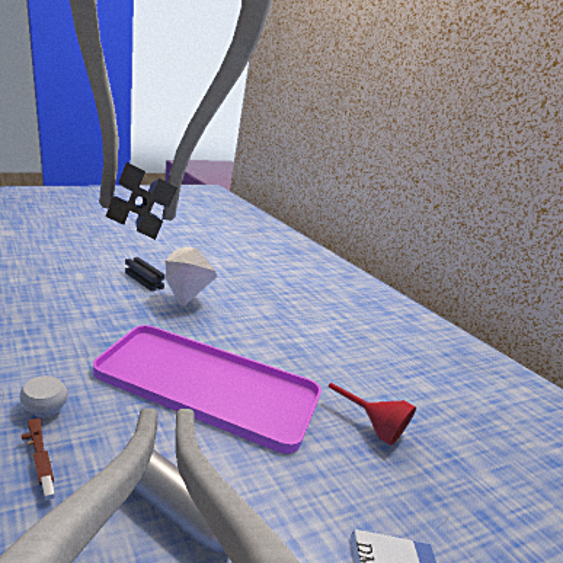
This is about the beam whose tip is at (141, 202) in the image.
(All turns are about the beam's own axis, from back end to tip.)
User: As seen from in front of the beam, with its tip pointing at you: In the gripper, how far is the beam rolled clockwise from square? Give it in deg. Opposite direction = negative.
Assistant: 14
